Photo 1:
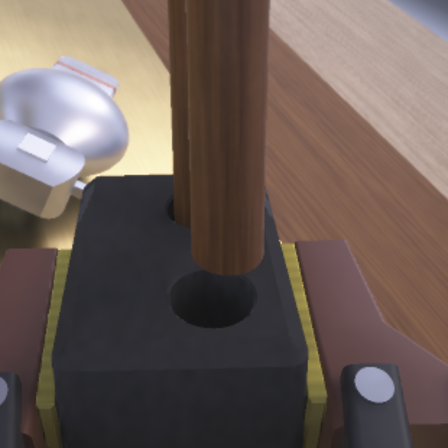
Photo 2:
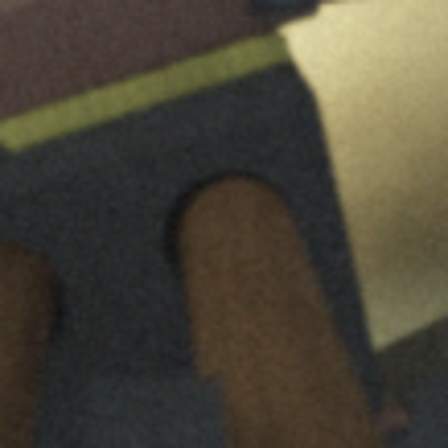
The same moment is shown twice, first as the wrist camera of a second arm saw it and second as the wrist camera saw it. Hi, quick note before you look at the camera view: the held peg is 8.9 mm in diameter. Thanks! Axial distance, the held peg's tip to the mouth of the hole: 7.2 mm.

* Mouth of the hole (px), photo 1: (211, 294)
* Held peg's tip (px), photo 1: (227, 251)
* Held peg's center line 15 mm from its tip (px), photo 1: (227, 146)
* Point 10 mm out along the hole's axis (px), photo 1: (210, 230)
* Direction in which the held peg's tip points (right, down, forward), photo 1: [0.04, 0.92, 0.38]
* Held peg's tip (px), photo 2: (237, 237)
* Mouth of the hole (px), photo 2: (230, 241)
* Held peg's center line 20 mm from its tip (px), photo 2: (255, 307)
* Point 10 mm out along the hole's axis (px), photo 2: (237, 272)
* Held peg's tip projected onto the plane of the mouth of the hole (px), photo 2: (231, 216)
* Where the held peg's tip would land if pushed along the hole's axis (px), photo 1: (227, 297)
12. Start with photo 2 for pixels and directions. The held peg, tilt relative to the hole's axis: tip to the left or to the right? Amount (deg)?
0.3° left
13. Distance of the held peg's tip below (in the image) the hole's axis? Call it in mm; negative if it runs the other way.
-2.1
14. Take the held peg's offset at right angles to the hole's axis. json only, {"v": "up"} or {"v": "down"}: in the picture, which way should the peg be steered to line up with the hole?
{"v": "down"}
